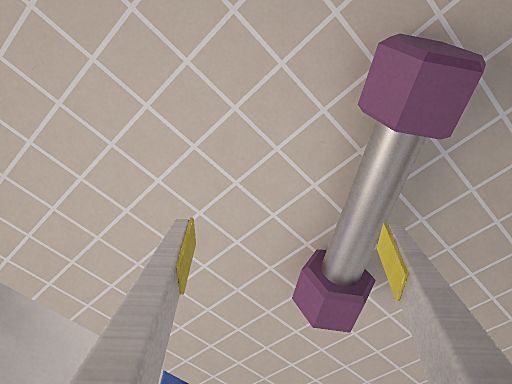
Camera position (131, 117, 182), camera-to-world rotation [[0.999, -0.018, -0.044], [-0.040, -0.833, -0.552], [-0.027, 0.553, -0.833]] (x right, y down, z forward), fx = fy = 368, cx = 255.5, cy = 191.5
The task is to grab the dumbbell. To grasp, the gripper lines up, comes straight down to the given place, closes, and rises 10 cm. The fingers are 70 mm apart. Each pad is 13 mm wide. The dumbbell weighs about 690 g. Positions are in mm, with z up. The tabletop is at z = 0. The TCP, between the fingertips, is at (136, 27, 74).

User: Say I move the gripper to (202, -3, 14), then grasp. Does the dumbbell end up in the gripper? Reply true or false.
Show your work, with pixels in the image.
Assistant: Open fingertips: (336, 201) and (464, 204)
Their height above the table: 14 mm
Way in: clear.
The fingers overlap it by 18 mm from their tips.
Width at the pads: 23 mm
Once gripped, the pads press on it head-on.
Weight: about 690 g
Center of mass: (368, 206), 2 mm horizontally from the middle of where it's gripped
The pads can hold that.
Answer: true
